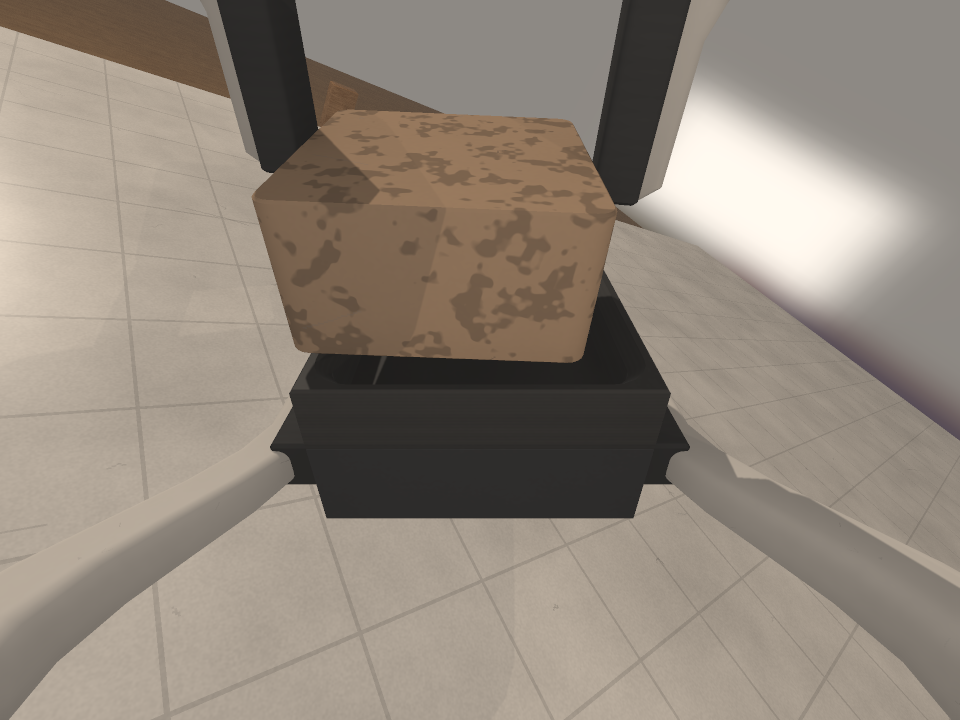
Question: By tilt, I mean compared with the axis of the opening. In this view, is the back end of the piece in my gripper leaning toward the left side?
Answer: No
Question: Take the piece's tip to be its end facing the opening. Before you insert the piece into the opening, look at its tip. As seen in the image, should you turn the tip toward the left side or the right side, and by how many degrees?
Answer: The right side, 1.8 degrees
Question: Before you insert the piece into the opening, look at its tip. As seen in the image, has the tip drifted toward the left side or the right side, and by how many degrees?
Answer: The left side, 1.8 degrees
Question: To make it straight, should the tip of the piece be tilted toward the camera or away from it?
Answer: The tip should be tilted 6.2° toward the camera.
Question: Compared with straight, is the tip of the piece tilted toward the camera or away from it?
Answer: The tip is tilted 6.2° away from the camera.
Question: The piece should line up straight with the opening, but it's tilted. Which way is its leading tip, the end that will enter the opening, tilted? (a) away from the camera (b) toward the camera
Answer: a
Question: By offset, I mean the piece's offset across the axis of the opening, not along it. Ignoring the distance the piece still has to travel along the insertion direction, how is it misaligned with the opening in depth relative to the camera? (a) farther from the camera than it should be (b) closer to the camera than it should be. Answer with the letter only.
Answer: b
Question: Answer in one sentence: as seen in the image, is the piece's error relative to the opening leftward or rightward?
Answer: Its error is leftward.
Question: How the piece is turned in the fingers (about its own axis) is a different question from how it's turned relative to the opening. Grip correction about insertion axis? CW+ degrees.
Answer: +7.4°
